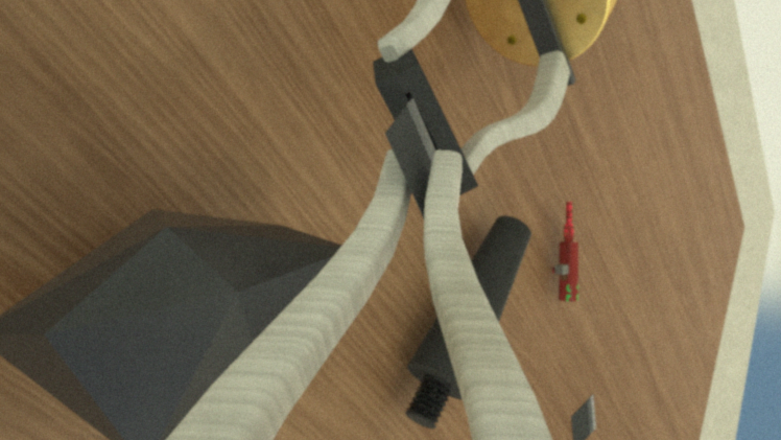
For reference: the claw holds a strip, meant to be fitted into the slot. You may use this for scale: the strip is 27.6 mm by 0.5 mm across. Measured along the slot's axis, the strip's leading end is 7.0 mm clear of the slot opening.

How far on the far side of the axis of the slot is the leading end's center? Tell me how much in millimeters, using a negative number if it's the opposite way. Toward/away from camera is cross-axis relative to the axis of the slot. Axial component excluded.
0.0
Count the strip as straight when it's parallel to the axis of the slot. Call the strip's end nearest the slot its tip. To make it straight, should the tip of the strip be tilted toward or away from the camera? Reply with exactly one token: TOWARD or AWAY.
TOWARD
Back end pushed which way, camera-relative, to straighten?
Away from the camera.
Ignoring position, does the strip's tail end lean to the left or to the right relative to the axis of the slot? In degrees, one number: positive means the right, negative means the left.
-11
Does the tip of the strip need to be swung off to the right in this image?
No.
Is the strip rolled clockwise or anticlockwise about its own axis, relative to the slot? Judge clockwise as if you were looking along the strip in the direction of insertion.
Clockwise
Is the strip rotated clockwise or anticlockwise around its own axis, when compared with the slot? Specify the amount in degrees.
Clockwise, 3°
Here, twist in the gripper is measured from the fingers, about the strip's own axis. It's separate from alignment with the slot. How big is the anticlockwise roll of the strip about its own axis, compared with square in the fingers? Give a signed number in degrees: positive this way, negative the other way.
+23
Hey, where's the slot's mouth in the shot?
(430, 138)
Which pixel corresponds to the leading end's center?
(432, 146)
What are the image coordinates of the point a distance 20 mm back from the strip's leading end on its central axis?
(422, 169)
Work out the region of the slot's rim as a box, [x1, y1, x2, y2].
[404, 92, 453, 180]
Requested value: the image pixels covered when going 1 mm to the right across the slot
3.6
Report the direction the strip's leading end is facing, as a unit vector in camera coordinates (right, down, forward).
[0.01, -0.33, 0.95]
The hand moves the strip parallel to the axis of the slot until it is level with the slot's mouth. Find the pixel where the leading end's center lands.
(429, 138)
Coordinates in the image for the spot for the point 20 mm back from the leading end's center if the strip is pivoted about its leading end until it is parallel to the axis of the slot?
(442, 173)
